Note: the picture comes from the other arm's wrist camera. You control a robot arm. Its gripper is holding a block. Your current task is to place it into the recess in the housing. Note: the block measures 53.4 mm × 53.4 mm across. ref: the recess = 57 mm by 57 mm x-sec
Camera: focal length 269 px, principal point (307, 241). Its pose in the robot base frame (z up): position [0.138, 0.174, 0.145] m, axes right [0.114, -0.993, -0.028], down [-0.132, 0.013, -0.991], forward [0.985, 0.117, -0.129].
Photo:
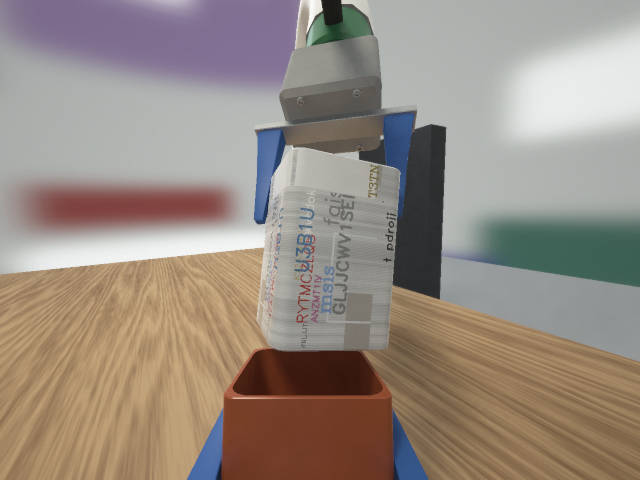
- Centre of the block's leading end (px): (315, 332)
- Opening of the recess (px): (307, 366)
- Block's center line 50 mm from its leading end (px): (324, 232)
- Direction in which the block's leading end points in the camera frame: [-0.09, 0.99, -0.07]
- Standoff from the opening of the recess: 13.2 mm
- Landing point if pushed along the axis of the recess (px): (315, 360)
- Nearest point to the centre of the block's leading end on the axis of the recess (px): (307, 337)

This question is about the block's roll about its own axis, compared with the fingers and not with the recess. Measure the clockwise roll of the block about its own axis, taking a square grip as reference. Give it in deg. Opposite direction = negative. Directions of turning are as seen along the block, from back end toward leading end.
-31

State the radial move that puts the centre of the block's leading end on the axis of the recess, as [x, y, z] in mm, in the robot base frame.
[-9.0, 2.7, 2.2]

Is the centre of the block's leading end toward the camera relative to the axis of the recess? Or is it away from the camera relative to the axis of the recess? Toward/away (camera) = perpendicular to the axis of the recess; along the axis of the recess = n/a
Away

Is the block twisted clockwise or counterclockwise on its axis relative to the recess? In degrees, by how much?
Counterclockwise, 18°

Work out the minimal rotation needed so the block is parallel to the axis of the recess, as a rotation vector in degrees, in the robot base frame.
[-5, 2, 1]

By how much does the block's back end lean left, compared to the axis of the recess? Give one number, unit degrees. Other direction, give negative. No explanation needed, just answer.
-5

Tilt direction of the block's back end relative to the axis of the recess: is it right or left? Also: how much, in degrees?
Right, 5°

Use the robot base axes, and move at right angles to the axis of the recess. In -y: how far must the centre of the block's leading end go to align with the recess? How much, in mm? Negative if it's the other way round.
-2.7

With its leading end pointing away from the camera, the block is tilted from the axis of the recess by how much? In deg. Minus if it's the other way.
2

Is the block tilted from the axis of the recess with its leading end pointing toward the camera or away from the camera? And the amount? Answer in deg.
Away, 2°

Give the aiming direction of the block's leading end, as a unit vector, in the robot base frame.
[-0.21, 0.10, -0.97]

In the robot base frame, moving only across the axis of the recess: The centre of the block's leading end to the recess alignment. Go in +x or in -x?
-x

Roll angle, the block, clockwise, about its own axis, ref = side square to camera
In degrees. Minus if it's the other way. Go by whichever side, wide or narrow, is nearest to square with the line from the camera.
-21
